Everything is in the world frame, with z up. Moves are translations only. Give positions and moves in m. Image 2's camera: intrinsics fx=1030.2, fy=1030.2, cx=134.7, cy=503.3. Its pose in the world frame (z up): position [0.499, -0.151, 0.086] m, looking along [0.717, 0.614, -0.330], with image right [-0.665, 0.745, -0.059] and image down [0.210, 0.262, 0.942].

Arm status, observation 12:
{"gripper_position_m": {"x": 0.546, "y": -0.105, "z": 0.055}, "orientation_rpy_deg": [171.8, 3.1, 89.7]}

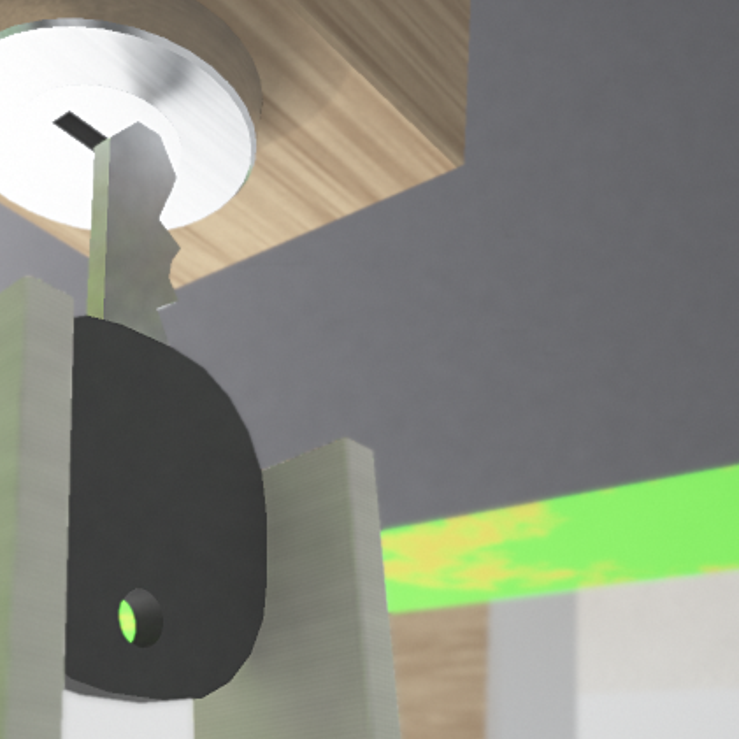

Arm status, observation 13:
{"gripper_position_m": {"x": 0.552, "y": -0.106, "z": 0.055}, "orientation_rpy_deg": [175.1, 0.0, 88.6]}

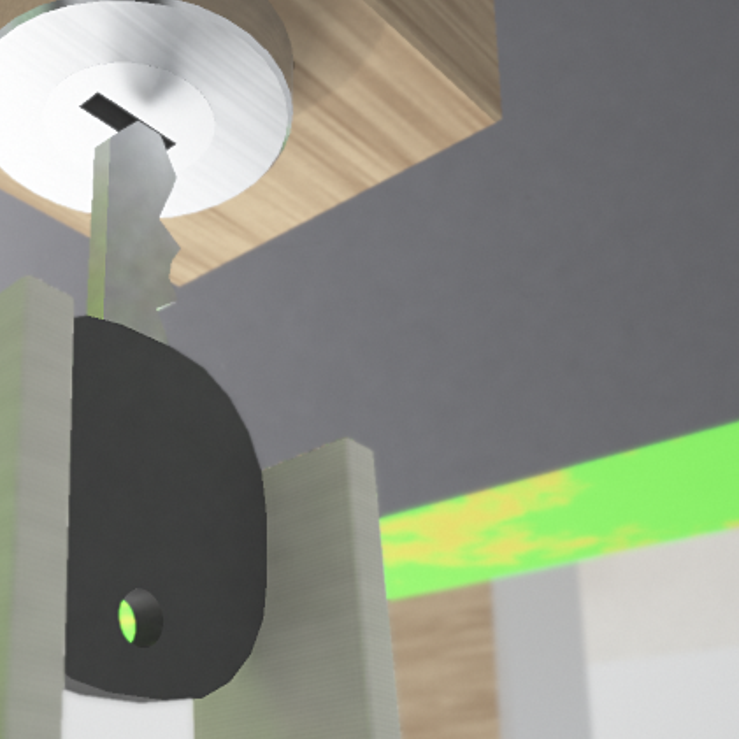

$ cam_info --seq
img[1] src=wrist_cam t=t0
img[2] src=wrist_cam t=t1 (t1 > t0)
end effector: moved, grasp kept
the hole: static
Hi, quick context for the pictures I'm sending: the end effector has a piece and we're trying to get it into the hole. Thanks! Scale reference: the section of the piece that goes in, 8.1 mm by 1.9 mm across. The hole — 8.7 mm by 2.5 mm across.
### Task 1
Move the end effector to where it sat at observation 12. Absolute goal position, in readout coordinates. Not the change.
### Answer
{"x": 0.546, "y": -0.105, "z": 0.055}
